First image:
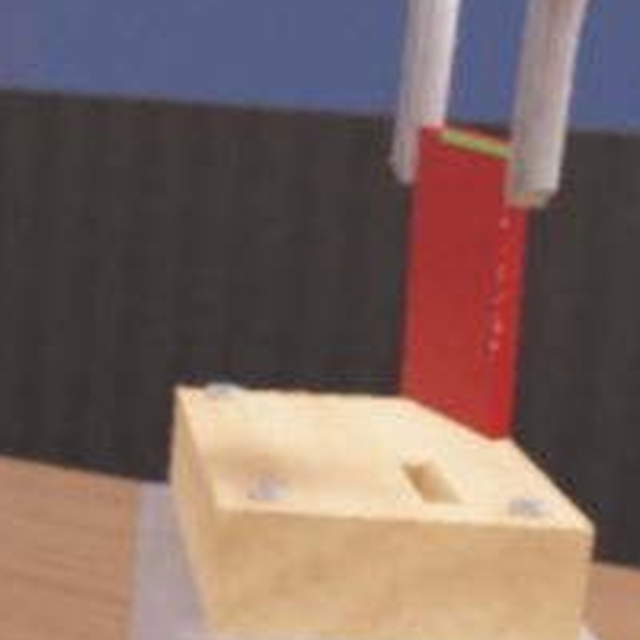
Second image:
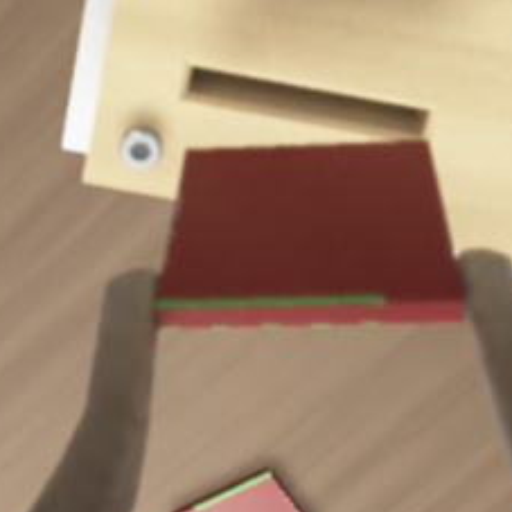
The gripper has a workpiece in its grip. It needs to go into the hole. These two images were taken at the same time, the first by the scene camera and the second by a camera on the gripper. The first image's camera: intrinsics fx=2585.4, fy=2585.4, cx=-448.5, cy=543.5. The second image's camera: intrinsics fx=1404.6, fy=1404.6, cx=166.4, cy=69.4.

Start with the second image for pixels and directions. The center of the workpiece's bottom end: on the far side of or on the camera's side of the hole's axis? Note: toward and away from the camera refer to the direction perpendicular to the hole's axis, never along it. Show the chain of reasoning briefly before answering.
The second image: leading end at (306,152), hole at (308,103)
The first image: leading end at (452,419), hole at (426,479)
Let g be the gap along the axis, d the offset away from the second image's camera, and s the offset to the right in the second image
s ≈ -0.5 mm
In the second image it looks 4.8 mm out along the axis: 0.41 g + 0.91 d = 4.8
In the first image it looks 7.1 mm out along the axis: 0.98 g + 0.08 d + 0.18 s = 7.1
Solving: g = 7.2 mm, d = 2.0 mm
Final answer: far side

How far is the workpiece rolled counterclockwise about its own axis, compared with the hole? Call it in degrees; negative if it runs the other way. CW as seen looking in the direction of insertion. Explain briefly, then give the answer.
Across its leading end, its midline runs from (186,157) to (429,148)
Matched to the hole, that would run from (187,129) to (425,176)
So it's rolled about 15° counterclockwise
Final answer: 15

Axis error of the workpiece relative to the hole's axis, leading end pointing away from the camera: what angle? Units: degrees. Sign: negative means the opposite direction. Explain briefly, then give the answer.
If it were straight, the workpiece would be seen about 26° from end-on
It's seen about 23° from end-on
Its tail end leans 26 - 23 = 3° towards the camera, so its leading end points away from the camera
Final answer: 3

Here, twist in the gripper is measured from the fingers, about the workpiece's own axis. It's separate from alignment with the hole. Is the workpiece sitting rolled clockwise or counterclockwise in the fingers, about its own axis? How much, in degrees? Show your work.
Across its leading end, its midline runs from (186,157) to (429,148)
Square in the fingers, that would run from (186,159) to (429,145)
So it's rolled about 1° clockwise
Final answer: clockwise, 1°

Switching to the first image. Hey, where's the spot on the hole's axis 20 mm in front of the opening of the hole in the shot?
(444,305)

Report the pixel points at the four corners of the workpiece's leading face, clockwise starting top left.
(401,398), (418,397), (507,442), (489,443)

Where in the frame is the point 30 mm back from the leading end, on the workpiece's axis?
(471,154)

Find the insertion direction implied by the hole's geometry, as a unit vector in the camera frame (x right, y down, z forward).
[-0.02, 0.97, 0.24]

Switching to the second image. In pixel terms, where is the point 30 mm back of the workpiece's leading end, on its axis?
(308,302)

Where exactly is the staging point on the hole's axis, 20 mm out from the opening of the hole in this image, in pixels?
(314,193)

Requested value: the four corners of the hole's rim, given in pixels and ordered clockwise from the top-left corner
(191,67), (431,111), (424,139), (185,95)

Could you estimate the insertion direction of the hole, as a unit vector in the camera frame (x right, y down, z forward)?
[0.06, -0.38, 0.92]

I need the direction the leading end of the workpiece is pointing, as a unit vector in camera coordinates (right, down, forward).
[0.09, -0.34, 0.94]

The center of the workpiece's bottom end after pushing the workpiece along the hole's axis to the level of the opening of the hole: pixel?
(304,122)

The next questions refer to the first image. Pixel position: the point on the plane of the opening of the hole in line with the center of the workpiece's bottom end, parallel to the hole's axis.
(446,480)
